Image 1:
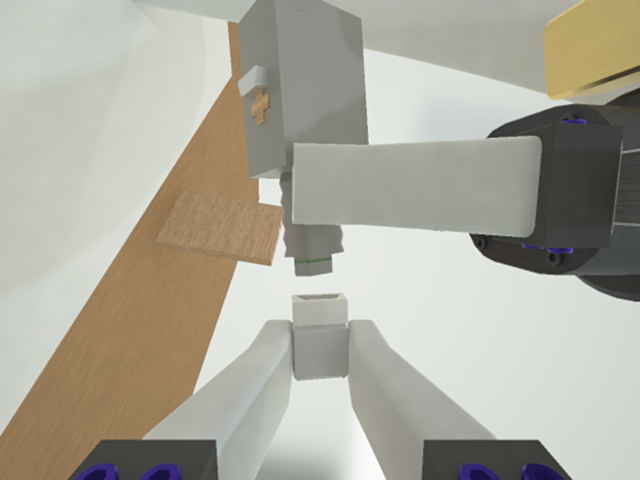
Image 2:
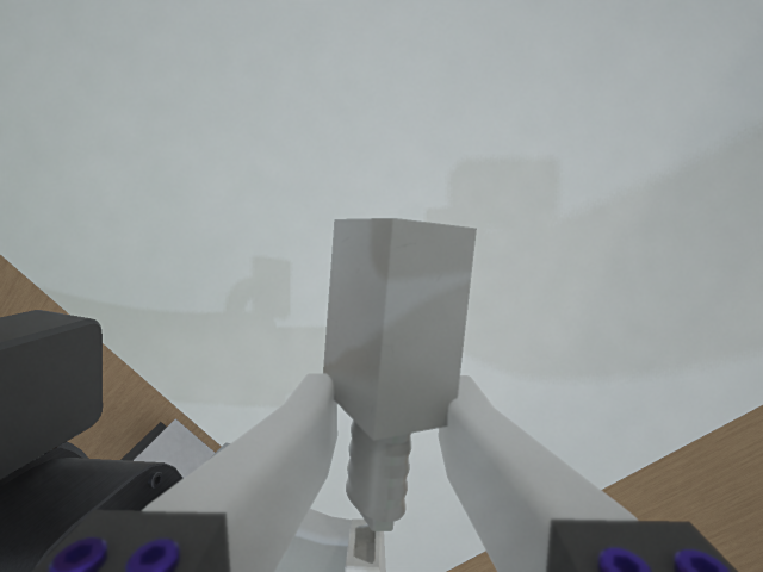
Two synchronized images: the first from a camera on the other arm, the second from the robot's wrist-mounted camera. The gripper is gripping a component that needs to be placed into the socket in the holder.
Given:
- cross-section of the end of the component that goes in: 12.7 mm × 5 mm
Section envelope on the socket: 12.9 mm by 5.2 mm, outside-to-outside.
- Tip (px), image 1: (316, 274)
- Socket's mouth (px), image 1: (319, 296)
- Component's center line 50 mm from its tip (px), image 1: (305, 104)
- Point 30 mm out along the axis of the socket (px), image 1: (318, 194)
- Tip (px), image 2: (372, 517)
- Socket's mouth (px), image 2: (364, 541)
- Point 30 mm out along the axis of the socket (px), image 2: (368, 431)
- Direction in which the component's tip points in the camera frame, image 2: [-0.09, 0.99, 0.11]
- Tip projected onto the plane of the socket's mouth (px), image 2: (372, 540)
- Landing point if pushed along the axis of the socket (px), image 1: (316, 295)
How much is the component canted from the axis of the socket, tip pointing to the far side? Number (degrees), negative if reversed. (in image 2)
-3
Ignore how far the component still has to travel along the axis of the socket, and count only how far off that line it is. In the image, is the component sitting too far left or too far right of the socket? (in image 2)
Right
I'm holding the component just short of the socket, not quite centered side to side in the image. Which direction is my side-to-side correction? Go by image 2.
Leftward.
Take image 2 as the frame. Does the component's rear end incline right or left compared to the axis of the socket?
Right
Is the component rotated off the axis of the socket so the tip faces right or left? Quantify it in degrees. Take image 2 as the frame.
Left, 3°
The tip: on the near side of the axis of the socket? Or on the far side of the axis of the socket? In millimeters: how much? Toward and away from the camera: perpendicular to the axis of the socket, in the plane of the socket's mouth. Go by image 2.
Far side, 0.4 mm
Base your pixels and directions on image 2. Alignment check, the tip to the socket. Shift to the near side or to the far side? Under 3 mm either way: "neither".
neither
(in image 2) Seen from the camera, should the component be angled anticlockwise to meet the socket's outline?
No
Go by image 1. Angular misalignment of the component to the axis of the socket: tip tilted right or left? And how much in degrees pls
Right, 3°
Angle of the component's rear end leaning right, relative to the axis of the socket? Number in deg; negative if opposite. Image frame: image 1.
-3
